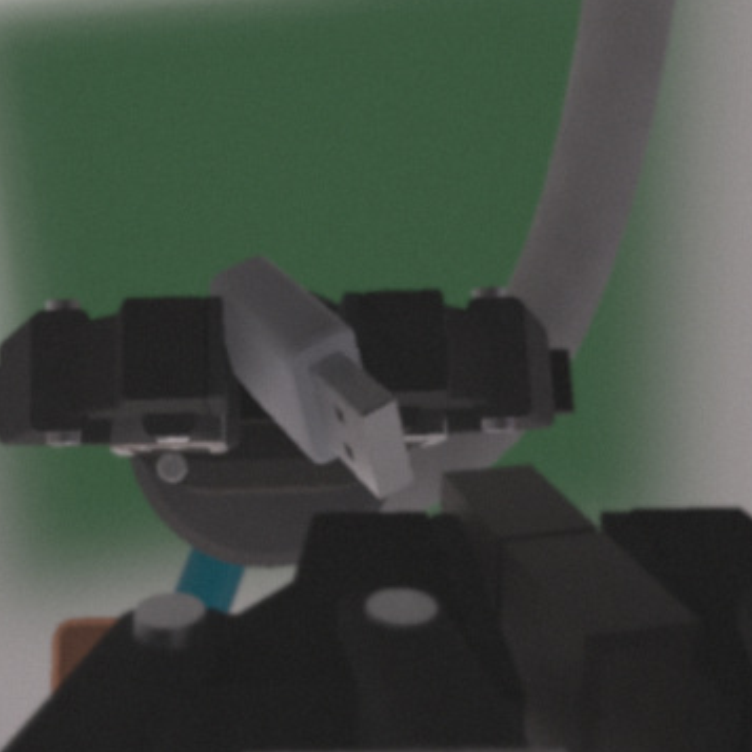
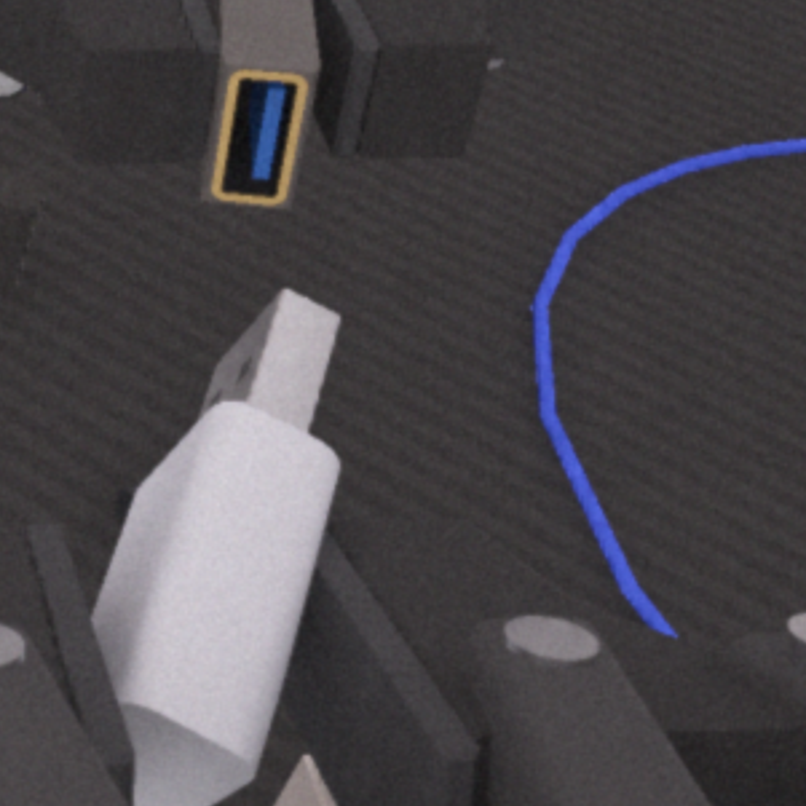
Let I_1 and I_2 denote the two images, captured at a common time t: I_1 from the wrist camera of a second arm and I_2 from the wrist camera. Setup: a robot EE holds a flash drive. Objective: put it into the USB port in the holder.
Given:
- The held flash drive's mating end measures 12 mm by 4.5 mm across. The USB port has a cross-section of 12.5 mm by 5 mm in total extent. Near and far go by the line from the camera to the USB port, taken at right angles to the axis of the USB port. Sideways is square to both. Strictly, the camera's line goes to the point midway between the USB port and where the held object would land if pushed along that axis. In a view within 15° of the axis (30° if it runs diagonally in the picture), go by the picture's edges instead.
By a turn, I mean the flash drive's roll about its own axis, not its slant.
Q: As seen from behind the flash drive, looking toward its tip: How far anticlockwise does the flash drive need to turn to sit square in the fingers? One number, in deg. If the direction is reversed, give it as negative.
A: 13.5
